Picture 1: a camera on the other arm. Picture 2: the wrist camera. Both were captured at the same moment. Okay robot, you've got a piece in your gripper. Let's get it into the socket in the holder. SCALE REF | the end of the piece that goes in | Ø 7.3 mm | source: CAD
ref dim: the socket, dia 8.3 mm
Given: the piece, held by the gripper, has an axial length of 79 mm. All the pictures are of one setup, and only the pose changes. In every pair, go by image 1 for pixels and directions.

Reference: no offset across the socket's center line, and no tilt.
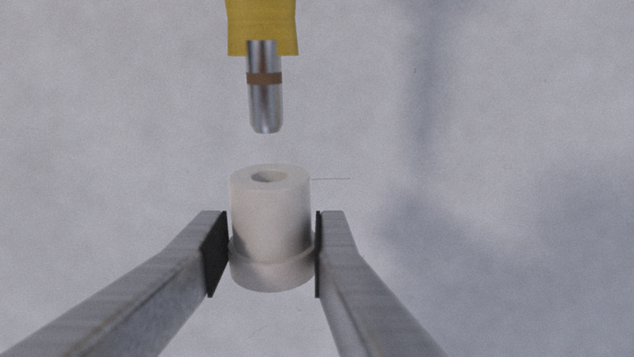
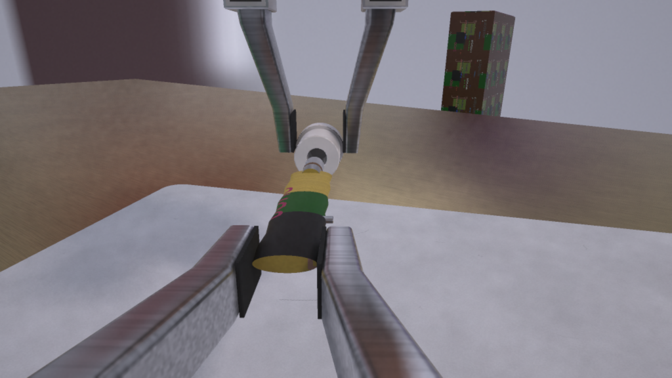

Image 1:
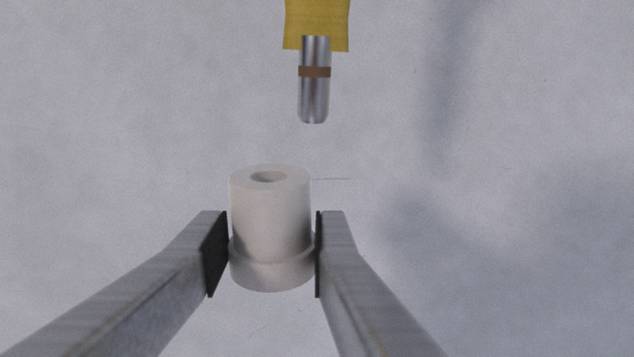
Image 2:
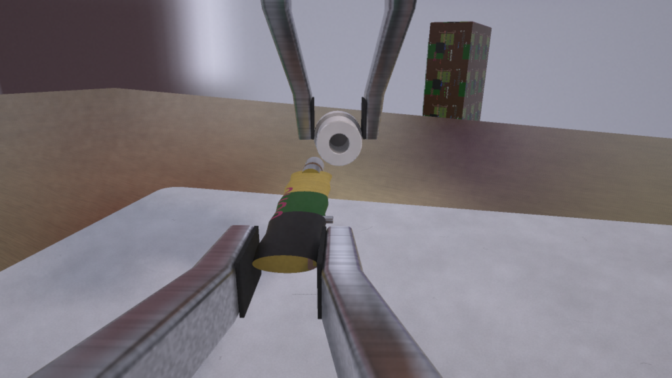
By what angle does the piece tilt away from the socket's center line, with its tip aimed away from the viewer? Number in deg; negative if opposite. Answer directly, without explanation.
-1
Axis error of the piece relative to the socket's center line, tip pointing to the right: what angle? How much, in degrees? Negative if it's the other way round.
-3
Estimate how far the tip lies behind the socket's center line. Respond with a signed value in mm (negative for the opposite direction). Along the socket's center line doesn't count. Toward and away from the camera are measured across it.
5.3
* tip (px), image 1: [312, 121]
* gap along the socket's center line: 11.1 mm

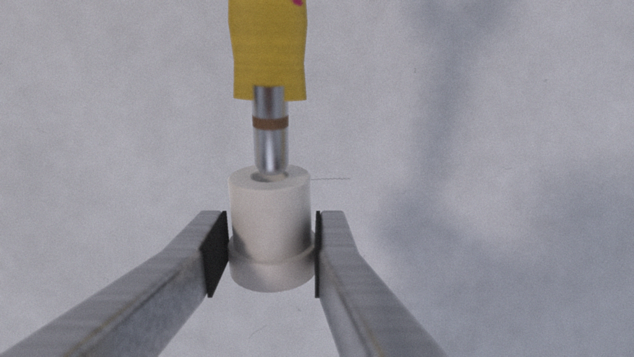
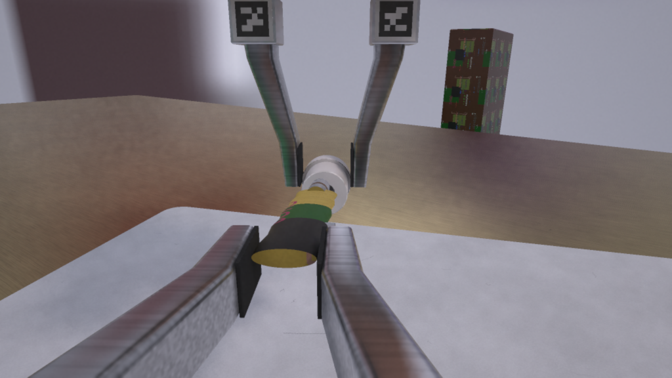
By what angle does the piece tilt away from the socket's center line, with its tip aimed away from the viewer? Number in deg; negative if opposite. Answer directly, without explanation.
6
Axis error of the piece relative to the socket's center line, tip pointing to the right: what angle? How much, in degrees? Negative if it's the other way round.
-1
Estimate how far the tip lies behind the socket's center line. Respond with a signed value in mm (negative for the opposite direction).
-3.8
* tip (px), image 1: [272, 170]
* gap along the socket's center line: 2.6 mm

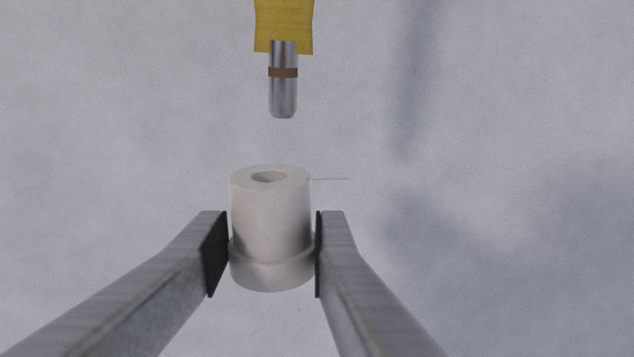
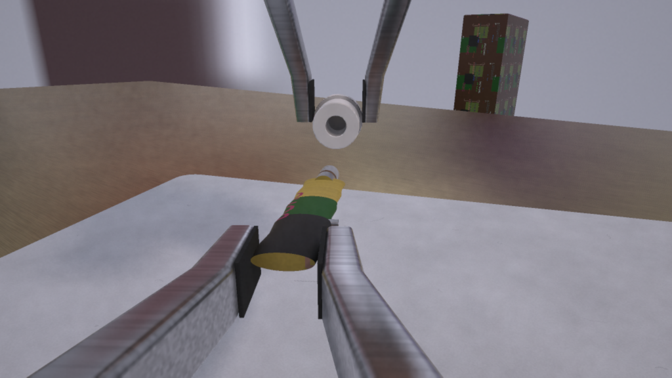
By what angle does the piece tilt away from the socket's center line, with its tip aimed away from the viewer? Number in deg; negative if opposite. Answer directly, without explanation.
2
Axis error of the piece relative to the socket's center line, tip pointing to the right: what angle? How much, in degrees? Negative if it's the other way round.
-3
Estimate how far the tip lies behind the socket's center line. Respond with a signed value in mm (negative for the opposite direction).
16.5
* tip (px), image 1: [282, 116]
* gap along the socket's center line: 10.3 mm
